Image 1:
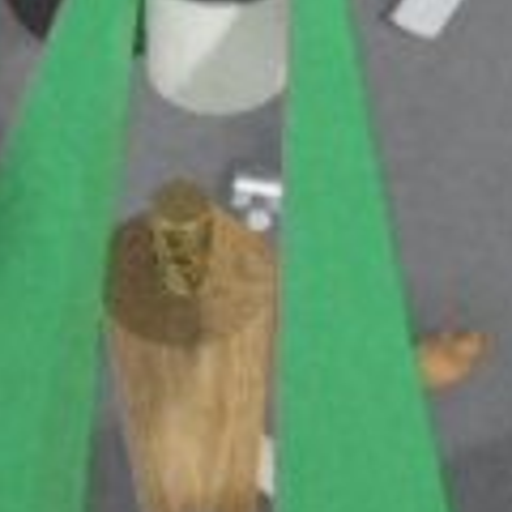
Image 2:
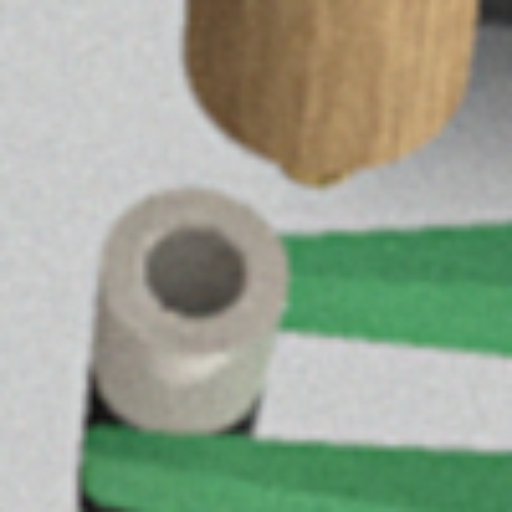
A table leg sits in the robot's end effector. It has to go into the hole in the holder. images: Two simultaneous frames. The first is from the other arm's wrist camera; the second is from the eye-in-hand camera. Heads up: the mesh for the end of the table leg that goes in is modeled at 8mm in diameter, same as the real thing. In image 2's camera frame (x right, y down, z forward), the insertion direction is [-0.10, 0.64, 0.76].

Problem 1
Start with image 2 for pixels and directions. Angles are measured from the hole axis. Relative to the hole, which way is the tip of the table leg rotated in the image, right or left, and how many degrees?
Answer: Right, 4 degrees

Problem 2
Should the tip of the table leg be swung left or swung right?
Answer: It should be swung left.

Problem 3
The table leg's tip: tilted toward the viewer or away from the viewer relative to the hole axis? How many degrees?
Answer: 0°

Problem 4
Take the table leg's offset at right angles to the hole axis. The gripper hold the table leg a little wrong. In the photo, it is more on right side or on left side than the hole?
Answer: Right side

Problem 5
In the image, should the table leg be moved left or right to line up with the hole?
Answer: Left

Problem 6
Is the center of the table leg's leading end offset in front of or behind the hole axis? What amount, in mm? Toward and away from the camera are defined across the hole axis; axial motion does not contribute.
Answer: Behind, 5.2 mm

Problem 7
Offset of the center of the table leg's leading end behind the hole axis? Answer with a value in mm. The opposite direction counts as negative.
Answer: +5.2

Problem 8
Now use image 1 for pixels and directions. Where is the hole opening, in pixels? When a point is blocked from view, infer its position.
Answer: (217, 66)

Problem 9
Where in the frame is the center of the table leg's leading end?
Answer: (180, 202)

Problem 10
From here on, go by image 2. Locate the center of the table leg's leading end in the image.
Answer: (317, 152)

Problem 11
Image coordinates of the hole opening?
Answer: (194, 269)

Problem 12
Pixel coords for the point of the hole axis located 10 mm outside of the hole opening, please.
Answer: (203, 213)

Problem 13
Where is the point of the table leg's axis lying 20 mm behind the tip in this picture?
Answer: (328, 17)

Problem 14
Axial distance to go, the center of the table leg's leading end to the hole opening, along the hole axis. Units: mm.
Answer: 15.2 mm

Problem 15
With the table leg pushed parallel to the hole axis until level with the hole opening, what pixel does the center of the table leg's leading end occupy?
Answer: (297, 239)

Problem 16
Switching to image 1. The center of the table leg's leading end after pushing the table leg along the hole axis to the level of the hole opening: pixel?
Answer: (176, 115)
